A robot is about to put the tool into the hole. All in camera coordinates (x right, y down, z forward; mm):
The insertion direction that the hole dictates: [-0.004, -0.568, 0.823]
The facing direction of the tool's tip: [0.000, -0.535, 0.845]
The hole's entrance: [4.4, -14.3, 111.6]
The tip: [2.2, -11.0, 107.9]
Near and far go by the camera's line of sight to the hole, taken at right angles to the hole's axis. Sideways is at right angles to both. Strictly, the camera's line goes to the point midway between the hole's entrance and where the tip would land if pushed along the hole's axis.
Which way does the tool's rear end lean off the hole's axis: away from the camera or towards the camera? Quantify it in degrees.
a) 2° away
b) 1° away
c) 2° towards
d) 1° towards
c

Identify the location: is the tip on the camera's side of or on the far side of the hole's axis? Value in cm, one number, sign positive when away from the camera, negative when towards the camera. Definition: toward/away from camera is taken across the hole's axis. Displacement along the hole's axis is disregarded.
0.05

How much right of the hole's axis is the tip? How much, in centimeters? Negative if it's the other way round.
-0.23
